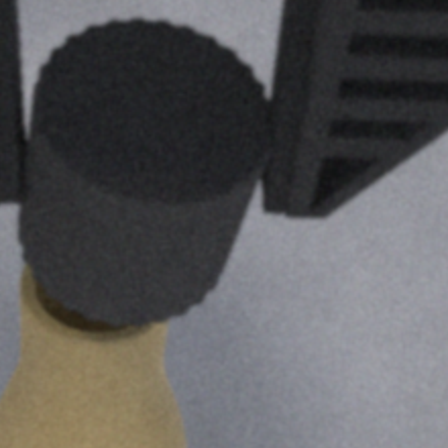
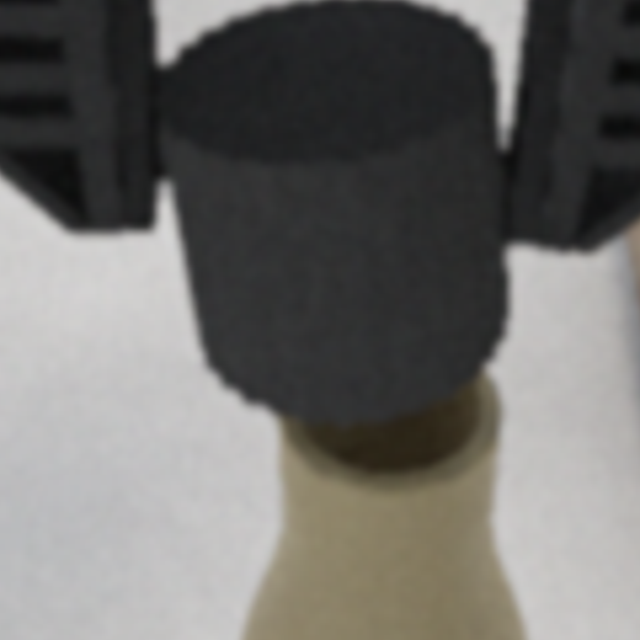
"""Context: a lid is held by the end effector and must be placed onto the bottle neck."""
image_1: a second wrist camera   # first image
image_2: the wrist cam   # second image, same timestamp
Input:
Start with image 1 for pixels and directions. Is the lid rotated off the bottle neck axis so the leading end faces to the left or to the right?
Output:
left

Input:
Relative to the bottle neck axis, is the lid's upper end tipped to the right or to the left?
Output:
right

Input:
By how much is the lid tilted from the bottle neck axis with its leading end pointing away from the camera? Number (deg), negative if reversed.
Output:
+6

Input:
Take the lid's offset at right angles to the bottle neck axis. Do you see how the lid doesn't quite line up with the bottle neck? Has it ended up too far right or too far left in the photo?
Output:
It's ended up too far right.

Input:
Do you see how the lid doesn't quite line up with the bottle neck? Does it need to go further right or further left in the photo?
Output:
It needs to go further left.

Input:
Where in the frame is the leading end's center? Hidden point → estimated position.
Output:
(123, 235)

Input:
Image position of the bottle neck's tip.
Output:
(96, 283)

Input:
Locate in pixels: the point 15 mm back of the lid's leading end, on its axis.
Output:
(147, 139)

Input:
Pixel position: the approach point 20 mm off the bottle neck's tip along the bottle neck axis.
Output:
(104, 145)

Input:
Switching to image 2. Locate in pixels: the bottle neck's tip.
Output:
(389, 403)

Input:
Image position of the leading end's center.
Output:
(354, 320)

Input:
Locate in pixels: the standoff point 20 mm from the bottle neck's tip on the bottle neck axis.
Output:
(392, 186)

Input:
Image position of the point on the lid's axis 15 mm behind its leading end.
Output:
(331, 132)

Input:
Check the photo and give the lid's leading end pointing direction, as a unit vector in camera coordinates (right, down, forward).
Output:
[0.11, 0.76, 0.65]

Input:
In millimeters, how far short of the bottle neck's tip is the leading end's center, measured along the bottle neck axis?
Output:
8.0 mm

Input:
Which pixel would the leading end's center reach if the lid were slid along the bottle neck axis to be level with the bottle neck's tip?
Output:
(354, 401)

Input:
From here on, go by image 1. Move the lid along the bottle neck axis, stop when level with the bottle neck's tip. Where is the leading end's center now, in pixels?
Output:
(119, 286)

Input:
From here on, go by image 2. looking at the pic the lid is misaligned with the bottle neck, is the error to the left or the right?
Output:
to the left
